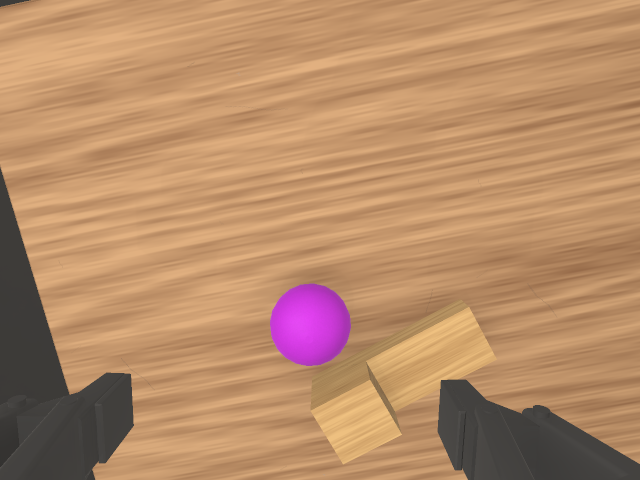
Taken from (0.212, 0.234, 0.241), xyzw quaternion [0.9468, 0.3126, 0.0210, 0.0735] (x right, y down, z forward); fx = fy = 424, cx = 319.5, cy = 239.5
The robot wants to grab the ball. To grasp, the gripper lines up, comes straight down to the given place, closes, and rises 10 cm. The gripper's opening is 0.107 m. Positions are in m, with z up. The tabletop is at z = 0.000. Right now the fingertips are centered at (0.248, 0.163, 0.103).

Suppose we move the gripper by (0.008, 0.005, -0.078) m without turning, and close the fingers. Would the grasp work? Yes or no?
Yes

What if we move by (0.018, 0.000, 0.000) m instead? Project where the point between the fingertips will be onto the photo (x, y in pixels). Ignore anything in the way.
(327, 431)

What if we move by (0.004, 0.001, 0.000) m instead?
(298, 406)

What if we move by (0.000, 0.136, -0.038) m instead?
(493, 97)

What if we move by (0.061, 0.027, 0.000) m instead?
(470, 442)

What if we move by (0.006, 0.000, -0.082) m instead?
(308, 328)

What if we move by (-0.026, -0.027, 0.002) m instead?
(180, 422)

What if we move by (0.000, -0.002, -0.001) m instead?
(282, 404)

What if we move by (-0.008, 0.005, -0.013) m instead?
(280, 362)
